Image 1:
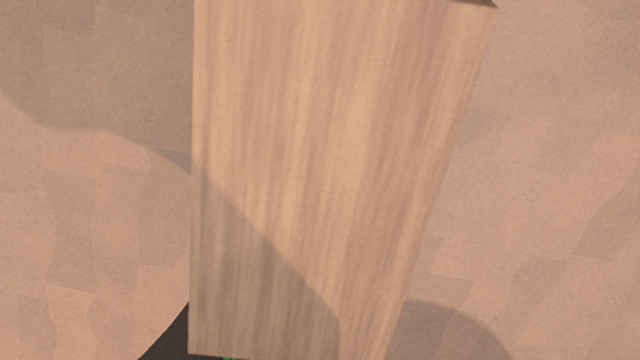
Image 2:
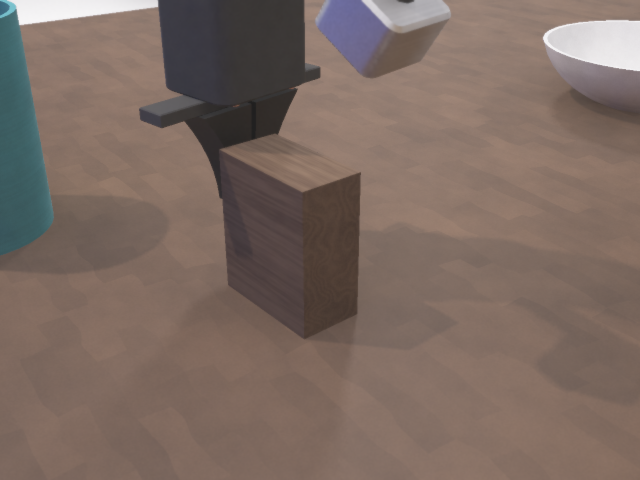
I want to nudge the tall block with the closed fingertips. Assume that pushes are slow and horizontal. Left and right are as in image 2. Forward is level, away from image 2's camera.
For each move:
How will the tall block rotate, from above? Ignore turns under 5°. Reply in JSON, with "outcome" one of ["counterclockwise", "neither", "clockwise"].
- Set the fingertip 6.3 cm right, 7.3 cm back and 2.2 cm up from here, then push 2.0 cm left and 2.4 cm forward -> {"outcome": "counterclockwise"}
